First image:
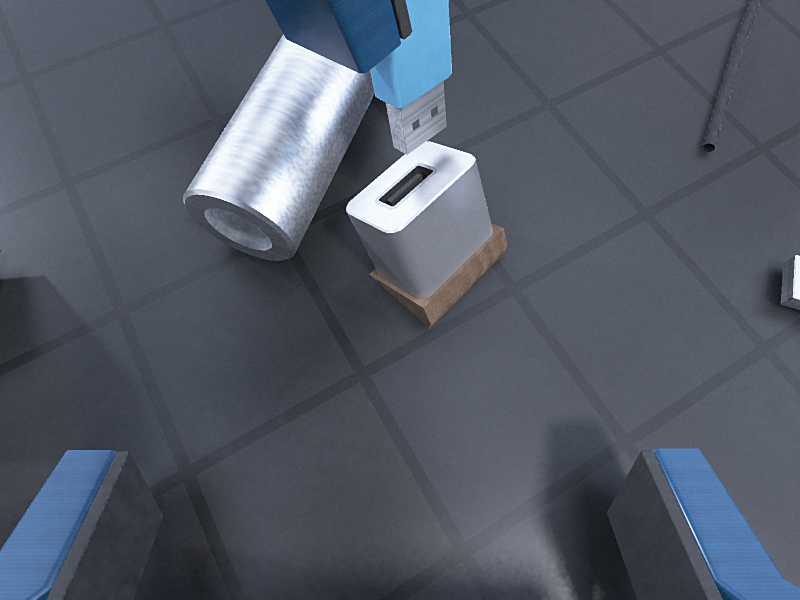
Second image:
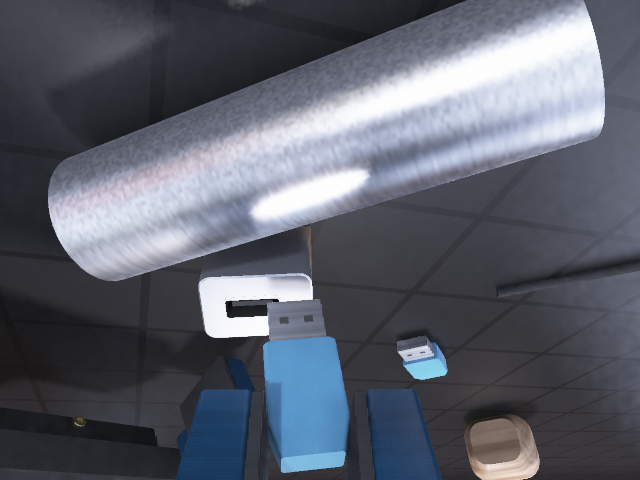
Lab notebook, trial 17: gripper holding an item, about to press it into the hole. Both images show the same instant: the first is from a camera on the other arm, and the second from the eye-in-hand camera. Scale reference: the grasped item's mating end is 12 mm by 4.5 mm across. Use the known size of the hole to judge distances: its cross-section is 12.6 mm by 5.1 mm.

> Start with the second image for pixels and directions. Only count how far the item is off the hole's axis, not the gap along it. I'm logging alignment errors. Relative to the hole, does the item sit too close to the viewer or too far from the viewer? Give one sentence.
It sits too close to the viewer.
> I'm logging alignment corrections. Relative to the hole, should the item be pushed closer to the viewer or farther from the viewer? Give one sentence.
It should be pushed farther from the viewer.
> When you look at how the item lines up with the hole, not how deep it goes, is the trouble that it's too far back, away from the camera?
No
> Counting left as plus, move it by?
9.5 mm
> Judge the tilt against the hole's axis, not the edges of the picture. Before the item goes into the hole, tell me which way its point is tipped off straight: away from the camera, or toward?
Toward
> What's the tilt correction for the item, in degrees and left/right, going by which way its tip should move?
4° right
